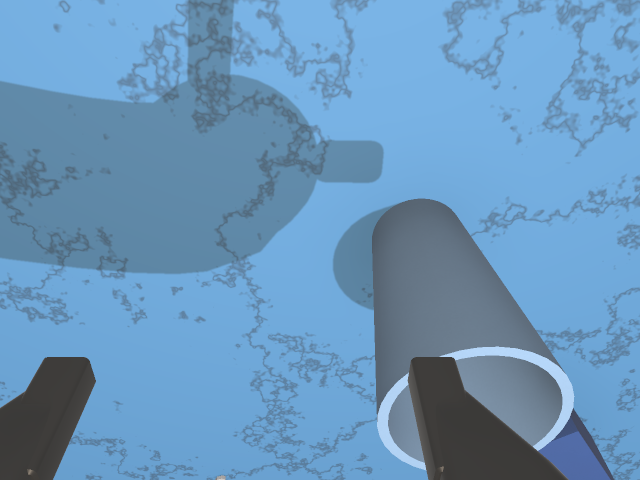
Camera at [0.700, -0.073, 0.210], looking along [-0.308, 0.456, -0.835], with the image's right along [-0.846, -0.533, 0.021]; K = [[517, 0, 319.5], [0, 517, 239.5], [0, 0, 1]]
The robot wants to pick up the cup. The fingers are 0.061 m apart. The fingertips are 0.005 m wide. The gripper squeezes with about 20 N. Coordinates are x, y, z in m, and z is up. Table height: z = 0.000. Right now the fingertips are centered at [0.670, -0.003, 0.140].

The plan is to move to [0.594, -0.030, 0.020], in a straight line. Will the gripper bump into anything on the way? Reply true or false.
true

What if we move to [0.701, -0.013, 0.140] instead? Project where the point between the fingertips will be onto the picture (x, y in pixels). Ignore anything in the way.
[112, 262]

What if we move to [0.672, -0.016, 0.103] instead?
[282, 215]

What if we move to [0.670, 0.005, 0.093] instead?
[255, 256]

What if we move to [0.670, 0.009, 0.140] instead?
[225, 403]

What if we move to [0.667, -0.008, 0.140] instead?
[275, 358]

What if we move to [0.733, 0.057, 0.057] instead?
[27, 225]
